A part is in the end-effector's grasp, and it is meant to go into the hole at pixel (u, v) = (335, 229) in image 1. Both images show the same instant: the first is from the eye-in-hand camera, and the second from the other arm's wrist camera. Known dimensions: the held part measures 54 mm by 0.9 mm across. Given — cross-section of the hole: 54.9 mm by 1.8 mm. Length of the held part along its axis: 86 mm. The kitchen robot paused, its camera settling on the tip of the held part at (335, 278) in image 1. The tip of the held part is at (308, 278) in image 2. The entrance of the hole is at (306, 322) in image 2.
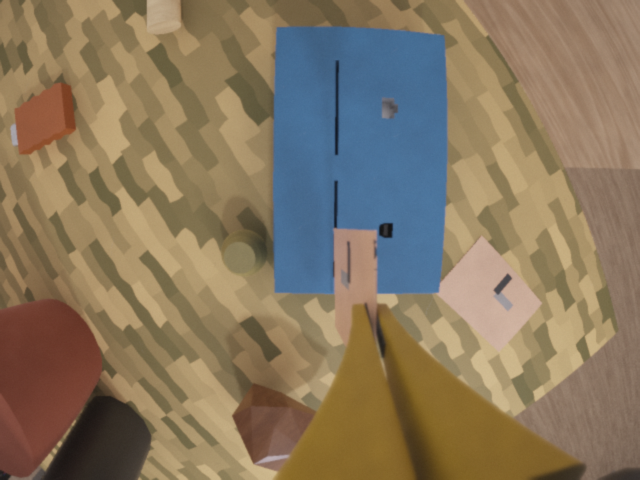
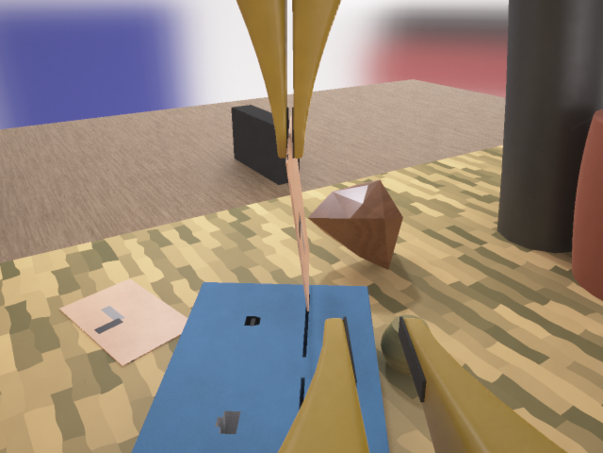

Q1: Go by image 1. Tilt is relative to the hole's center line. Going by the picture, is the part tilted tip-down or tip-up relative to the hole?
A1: tip-down
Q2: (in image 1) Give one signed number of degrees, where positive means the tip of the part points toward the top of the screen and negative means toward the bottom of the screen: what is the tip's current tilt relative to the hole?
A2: -8
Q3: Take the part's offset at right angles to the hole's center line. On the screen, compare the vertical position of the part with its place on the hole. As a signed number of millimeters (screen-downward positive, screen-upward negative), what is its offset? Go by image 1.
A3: +25.0 mm
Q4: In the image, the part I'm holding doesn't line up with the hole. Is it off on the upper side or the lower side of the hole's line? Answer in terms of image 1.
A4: lower
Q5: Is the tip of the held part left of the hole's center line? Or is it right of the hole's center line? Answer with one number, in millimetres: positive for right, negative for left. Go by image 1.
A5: -0.3
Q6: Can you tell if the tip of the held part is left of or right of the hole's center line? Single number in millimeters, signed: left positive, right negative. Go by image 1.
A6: 0.3
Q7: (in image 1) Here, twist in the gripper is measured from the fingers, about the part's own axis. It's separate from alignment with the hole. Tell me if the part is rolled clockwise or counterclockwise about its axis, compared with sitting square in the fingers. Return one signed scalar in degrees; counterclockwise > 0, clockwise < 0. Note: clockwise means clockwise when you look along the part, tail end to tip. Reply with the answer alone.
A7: 1
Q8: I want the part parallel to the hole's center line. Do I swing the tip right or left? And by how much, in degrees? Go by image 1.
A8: 6° right
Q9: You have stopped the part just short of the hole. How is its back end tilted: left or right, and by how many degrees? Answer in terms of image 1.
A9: Right, 6°
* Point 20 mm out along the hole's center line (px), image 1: (336, 235)
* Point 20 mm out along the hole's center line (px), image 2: (306, 290)
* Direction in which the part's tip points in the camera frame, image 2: [0.11, 0.83, 0.55]
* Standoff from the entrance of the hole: 11.8 mm
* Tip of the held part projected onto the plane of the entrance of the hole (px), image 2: (308, 296)
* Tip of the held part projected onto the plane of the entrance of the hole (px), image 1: (334, 272)
